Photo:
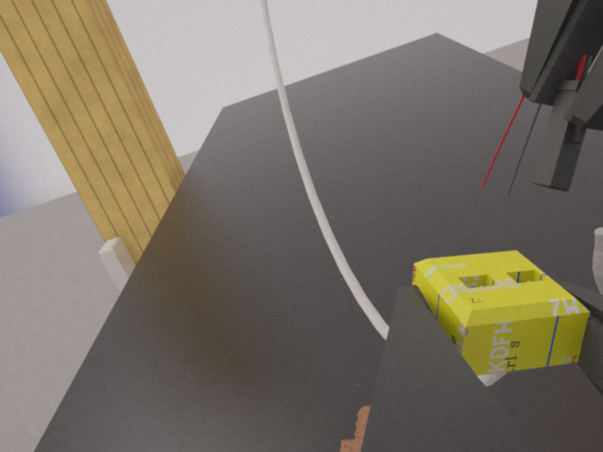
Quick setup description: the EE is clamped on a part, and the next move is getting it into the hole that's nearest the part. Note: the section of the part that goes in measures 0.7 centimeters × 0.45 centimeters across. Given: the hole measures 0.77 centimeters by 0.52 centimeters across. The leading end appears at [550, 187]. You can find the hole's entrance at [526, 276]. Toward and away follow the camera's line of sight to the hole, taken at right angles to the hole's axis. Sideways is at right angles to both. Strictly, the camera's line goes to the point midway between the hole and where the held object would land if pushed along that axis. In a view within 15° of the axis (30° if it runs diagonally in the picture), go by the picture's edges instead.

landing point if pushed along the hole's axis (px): [532, 283]
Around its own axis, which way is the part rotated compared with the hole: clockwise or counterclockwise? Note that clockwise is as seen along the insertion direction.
counterclockwise
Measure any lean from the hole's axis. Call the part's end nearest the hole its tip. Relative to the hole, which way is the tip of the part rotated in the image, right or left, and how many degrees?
Left, 4.8 degrees
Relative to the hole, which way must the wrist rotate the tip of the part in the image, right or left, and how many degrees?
Right, 4.8 degrees
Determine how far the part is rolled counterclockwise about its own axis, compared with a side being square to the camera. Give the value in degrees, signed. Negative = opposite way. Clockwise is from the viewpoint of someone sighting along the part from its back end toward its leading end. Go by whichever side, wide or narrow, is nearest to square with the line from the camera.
-33.9
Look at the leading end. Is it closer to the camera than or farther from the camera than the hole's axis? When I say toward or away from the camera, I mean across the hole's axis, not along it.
closer
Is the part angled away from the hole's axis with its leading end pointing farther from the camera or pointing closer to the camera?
closer
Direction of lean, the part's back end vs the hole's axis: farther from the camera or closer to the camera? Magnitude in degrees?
20.2 degrees farther
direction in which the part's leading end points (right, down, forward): [-0.22, 0.97, 0.12]
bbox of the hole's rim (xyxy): [505, 269, 547, 283]
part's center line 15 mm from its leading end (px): [569, 119]
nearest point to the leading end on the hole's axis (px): [543, 182]
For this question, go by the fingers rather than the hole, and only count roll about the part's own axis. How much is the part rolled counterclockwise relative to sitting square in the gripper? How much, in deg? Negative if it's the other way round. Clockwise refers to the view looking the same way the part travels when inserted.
-4.6
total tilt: 20.8 degrees
